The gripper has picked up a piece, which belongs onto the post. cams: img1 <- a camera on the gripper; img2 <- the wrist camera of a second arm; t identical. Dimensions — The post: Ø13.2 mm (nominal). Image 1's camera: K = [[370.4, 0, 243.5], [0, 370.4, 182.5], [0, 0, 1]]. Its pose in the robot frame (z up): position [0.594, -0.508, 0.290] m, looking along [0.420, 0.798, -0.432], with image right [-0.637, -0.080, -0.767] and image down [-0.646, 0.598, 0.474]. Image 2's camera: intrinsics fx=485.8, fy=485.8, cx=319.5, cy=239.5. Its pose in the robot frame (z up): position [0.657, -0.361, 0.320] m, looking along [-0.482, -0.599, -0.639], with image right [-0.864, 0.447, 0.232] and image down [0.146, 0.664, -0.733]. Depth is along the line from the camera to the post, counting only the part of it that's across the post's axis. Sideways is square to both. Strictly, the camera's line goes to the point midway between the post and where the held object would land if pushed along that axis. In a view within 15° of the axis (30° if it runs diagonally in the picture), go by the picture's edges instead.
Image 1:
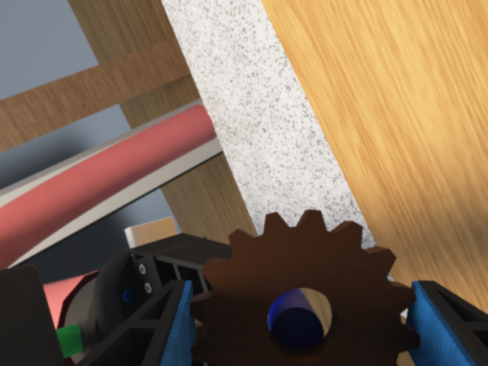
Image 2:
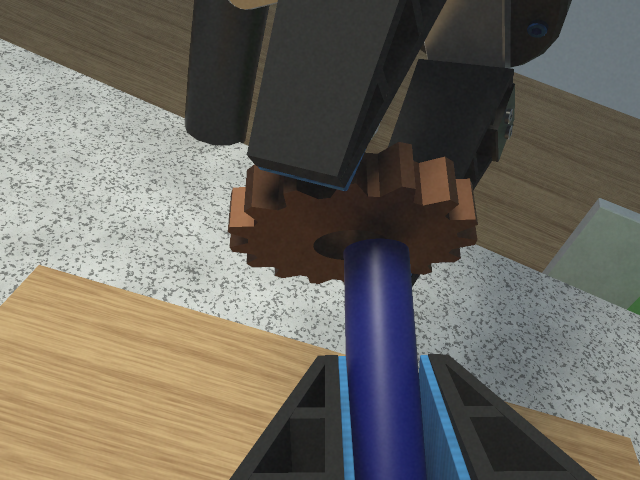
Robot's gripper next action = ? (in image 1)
Move the piece 2.0 mm to the left and 4.8 mm away from the viewer. Then push it straight on.
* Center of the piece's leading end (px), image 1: x=298, y=314
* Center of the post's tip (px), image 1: x=297, y=334
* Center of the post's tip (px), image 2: x=376, y=251
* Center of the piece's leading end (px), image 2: x=351, y=246
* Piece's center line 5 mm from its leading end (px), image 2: x=350, y=224
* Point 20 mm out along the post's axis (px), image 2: x=372, y=167
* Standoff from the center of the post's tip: 2.1 mm
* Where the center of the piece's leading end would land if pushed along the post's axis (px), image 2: x=351, y=255
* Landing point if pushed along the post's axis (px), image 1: x=297, y=312
